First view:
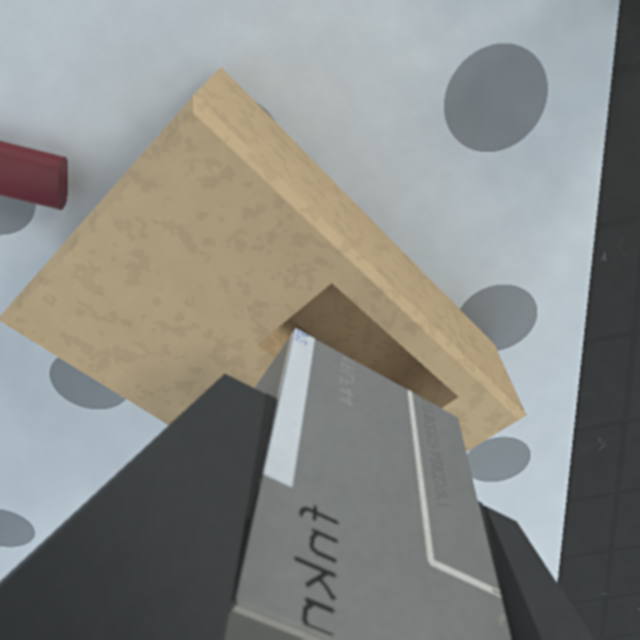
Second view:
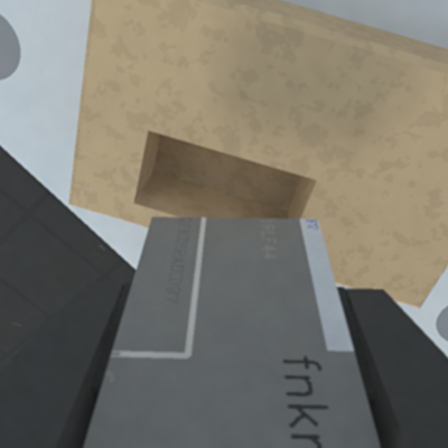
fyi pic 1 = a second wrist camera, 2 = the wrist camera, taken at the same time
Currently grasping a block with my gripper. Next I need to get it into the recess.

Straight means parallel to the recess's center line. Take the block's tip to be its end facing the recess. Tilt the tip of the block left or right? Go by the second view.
Right
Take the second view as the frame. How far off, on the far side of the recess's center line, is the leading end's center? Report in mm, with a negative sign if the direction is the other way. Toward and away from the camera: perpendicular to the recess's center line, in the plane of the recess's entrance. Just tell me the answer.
+2.6
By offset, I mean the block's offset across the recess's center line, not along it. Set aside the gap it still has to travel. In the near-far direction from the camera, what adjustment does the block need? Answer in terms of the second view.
Move it nearer the camera.
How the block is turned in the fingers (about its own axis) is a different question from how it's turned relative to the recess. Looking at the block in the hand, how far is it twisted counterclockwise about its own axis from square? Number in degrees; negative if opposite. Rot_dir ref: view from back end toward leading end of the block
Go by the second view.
0
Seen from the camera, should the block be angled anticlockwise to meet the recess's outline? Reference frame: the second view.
No
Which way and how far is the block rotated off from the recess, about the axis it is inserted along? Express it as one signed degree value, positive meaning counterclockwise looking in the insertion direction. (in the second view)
+15°
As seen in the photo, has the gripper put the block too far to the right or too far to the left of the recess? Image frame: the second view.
It has put it too far to the right.
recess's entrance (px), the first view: x=362, y=372
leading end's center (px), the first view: x=357, y=400
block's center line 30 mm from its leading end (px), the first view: x=355, y=582
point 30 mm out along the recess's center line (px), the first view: x=377, y=519
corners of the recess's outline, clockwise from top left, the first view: x=256, y=344, x=331, y=282, x=458, y=397, x=387, y=443
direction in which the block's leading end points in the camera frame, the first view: [0.03, -0.47, 0.88]
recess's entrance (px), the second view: x=221, y=192
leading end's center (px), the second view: x=234, y=244
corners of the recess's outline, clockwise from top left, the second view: x=148, y=130, x=316, y=180, x=287, y=249, x=133, y=203
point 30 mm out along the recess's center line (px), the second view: x=193, y=293
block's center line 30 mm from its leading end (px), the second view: x=232, y=397
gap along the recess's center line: 12.8 mm
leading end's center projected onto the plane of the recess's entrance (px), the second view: x=240, y=208
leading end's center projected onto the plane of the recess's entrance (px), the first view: x=353, y=349
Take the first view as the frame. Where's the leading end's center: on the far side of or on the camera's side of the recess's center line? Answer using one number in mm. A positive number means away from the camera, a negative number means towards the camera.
-5.3
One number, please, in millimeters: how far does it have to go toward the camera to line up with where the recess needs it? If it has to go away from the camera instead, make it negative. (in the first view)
-5.3 mm
